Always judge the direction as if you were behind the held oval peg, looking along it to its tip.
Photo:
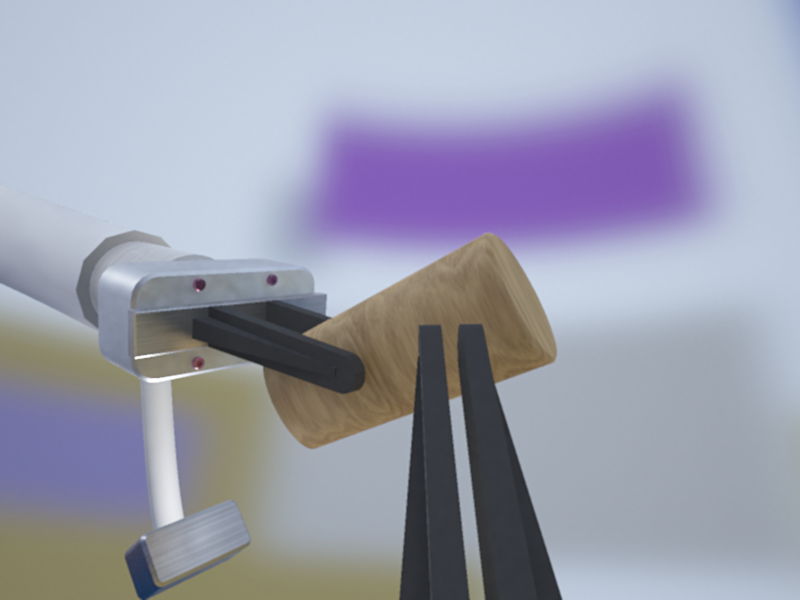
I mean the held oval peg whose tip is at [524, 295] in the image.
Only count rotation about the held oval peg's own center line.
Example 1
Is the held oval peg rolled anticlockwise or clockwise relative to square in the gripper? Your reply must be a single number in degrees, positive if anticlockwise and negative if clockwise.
-13
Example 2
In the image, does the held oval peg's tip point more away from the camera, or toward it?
Toward
